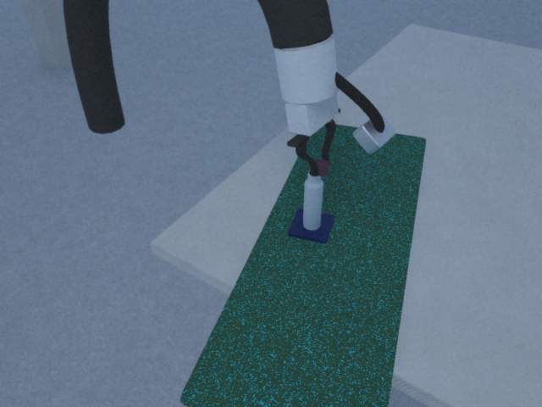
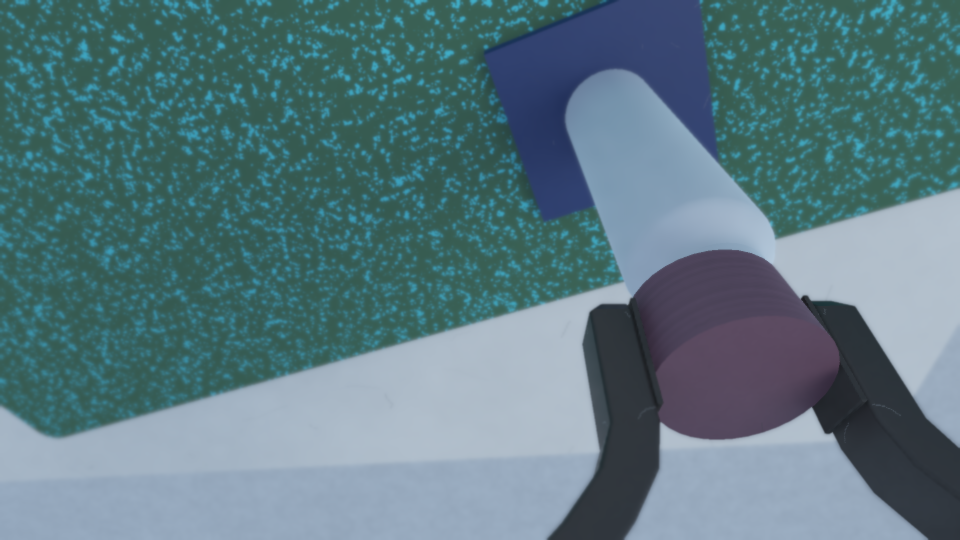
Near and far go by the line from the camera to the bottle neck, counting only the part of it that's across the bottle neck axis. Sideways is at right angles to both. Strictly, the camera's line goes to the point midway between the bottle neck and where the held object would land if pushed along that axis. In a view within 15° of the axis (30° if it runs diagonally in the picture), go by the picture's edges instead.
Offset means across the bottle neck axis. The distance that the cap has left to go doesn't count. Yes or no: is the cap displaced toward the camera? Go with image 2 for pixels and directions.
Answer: Yes
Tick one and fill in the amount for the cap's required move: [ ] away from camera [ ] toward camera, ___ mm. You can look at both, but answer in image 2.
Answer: Away from camera, 8.1 mm
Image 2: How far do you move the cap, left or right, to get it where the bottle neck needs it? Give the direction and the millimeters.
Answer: 3.1 mm right
